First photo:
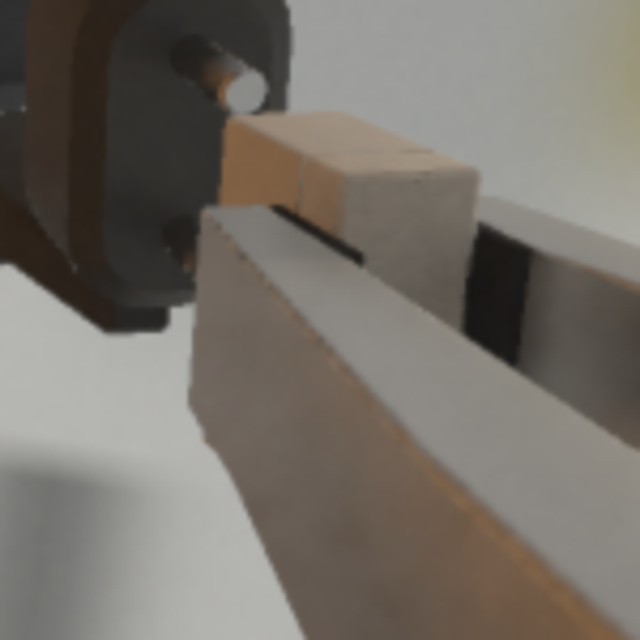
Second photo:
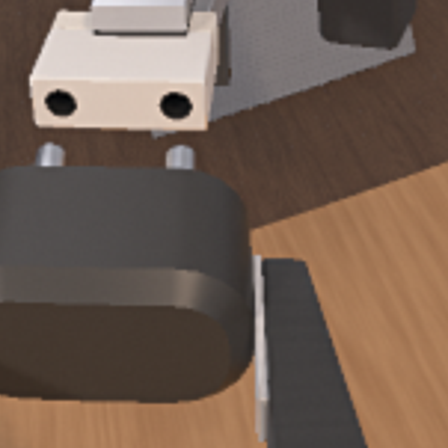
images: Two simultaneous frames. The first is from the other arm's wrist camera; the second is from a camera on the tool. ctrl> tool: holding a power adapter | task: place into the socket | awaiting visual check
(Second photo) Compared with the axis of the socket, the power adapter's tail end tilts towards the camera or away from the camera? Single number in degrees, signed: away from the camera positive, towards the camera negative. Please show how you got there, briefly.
Tip at (116, 155)
30 mm back along its center line: (99, 289)
If it were straight, that would be at (79, 289)
The difference has a component of 4.6 px towards the camera
At about 5.77 px/mm, that's 4.6 / 5.77 = 0.8 mm
Its tail end leans asin(0.8 / 30) = 2° that way, so its tip points away from the camera
Answer: -2

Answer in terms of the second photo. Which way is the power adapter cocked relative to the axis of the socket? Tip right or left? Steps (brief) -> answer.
Tip at (116, 155)
30 mm back along its center line: (99, 289)
If it were straight, that would be at (79, 289)
The difference has a component of 19.5 px right
At about 8.05 px/mm, that's 19.5 / 8.05 = 2.4 mm
Its tail end leans asin(2.4 / 30) = 5° that way, so its tip points left
Answer: Left

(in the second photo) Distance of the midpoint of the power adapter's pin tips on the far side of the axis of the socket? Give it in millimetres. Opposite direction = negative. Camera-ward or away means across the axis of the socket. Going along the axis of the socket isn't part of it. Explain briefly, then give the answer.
The second photo: tip at (116, 155), socket at (117, 105)
The first photo: tip at (237, 191), socket at (270, 281)
Let g be the gap along the axis, d the offset away from the second photo's camera, and s the offset to the right in the second photo
s ≈ 1.9 mm
In the second photo it looks 7.2 mm out along the axis: 0.55 g + 0.83 d - 0.01 s = 7.2
In the first photo it looks -4.9 mm across the axis (down is positive): 0.82 d - 0.58 s = -4.9
Solving: g = 20.1 mm, d = -4.6 mm
Answer: -4.6
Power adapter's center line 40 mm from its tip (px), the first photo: (120, 88)
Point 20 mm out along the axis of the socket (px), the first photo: (194, 226)
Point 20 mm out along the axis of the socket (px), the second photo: (97, 176)
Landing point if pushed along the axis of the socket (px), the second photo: (135, 85)
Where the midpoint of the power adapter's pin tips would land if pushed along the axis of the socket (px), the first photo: (320, 243)
